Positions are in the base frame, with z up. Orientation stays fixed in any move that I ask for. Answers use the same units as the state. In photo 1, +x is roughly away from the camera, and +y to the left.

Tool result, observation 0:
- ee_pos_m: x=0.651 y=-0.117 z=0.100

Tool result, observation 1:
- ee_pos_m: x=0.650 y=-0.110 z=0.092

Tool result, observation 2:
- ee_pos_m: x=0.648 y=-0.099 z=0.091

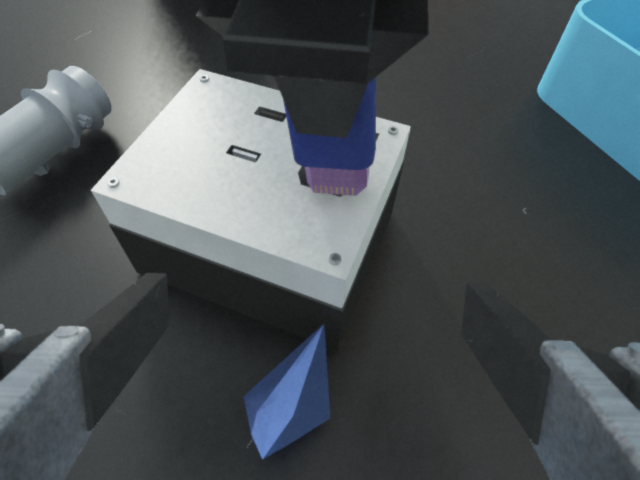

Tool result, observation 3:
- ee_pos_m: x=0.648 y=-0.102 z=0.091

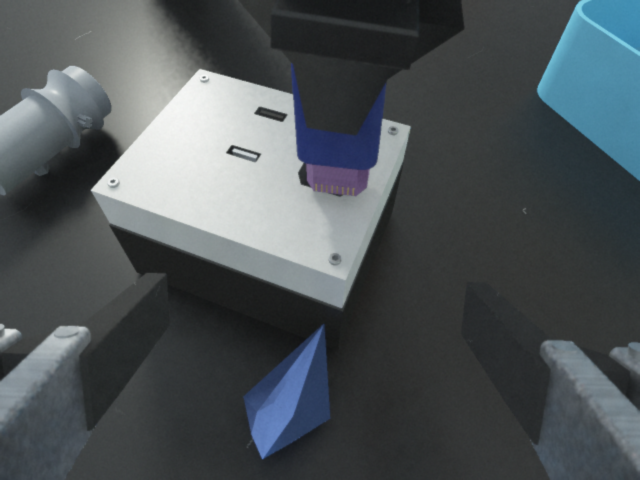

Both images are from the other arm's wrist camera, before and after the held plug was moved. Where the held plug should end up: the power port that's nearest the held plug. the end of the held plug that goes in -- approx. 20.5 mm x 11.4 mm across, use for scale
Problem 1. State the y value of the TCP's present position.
-0.102
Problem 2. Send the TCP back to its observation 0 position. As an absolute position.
x=0.651 y=-0.117 z=0.100
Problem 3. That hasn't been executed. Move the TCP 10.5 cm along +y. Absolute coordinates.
x=0.648 y=0.003 z=0.091
